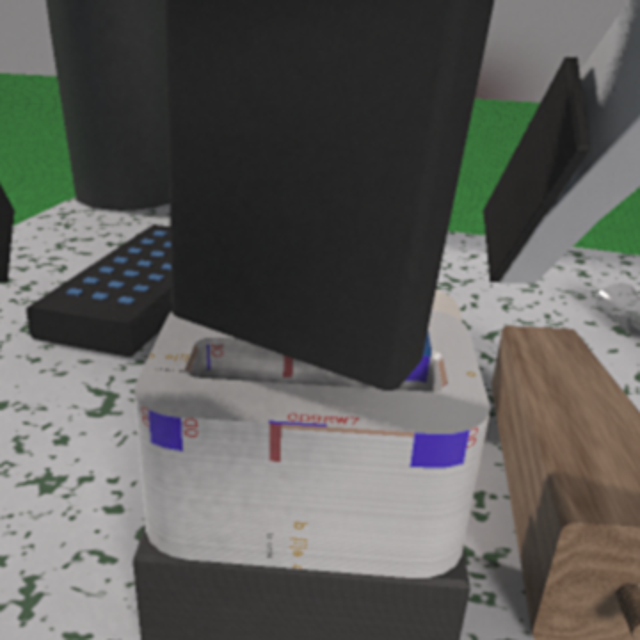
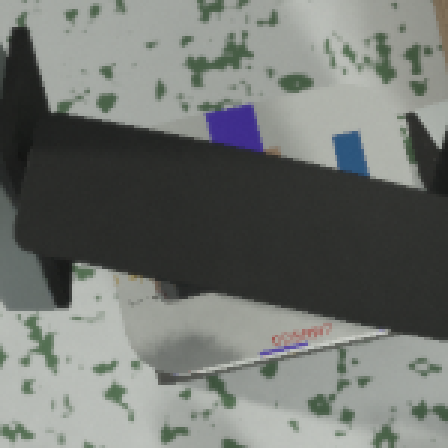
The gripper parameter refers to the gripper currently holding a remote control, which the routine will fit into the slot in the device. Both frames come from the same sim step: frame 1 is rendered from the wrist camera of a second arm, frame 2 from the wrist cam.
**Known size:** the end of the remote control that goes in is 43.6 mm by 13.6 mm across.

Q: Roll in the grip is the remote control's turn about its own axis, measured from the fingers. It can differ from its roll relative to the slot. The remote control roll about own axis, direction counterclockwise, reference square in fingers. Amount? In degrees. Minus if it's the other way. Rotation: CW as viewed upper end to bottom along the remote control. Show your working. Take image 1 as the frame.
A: Across its bottom, its midline runs from (189,300) to (410,375)
Square in the fingers, that would run from (176,311) to (418,361)
So it's rolled about 12° clockwise
=> -12

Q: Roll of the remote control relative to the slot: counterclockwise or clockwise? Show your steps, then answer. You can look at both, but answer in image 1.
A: Across its bottom, its midline runs from (189,300) to (410,375)
Matched to the slot, that would run from (168,323) to (419,347)
So it's rolled about 25° clockwise
=> Clockwise

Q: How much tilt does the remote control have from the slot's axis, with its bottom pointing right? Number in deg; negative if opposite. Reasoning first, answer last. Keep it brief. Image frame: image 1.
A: Bottom at (292,335)
50 mm back along its center line: (319,12)
If it were straight, that would be at (304,8)
The difference has a component of 15.2 px right
At about 7.35 px/mm, that's 15.2 / 7.35 = 2.1 mm
Its upper end leans asin(2.1 / 50) = 2° that way, so its bottom points left
=> -2

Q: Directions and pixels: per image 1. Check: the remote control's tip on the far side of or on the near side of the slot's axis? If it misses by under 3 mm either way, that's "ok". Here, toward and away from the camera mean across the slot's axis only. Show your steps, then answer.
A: Bottom at (292,335), slot at (315,362)
Gap along the axis ≈ 7.4 mm
Pushed straight in, it lands at (291,373)
Its miss has a component of 11.1 px to the near side
Scale that way ≈ 2.62 px/mm
Offset = 11.1 / 2.62 = 4.2 mm
=> Near side

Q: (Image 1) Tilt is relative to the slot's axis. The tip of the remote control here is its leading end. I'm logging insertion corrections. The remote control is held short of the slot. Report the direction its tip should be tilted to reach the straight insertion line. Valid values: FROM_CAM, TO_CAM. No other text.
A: TO_CAM

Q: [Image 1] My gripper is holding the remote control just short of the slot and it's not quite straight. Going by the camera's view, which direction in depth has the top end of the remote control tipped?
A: Toward the camera
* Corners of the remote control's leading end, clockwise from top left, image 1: (167,314), (210,286), (425,357), (393,395)
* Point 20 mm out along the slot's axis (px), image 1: (321,257)
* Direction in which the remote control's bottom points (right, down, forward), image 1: [-0.04, 0.80, 0.60]
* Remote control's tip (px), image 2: (250,262)
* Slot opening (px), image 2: (269,239)
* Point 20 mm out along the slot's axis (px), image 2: (264,225)
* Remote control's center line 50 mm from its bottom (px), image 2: (250,249)
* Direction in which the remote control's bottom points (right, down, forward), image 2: [0.00, -0.19, 0.98]
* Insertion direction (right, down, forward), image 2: [0.06, -0.12, 0.99]
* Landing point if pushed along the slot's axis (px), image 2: (253,266)

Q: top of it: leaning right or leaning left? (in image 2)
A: right

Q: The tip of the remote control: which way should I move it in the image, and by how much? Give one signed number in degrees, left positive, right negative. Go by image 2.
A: -3°
